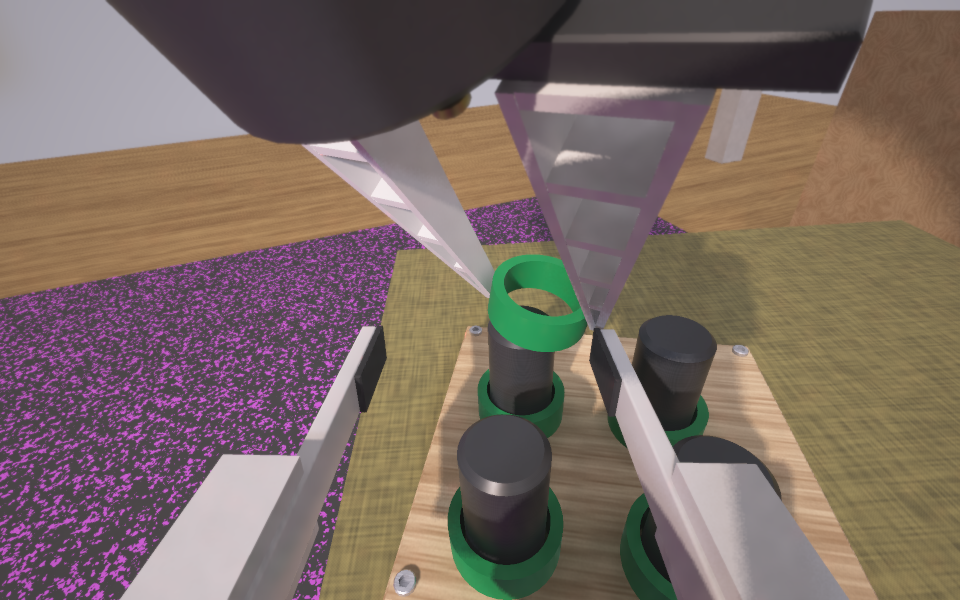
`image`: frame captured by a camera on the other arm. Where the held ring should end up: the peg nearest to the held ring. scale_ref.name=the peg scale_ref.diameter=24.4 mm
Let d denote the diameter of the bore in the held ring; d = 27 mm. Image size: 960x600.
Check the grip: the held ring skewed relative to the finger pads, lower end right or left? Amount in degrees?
12.1 deg left

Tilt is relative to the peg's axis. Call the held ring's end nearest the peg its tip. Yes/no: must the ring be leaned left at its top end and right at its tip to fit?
yes

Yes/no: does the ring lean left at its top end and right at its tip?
no

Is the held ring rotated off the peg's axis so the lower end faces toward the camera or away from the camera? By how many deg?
7.7 deg away
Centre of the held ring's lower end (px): (536,314)
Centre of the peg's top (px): (521,322)
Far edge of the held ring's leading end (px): (538,282)
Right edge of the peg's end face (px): (551,323)
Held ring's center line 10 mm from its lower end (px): (542,292)
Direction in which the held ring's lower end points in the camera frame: [-0.11, 0.72, 0.68]
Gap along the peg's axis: 3.8 mm
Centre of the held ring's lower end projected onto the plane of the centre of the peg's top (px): (536,322)
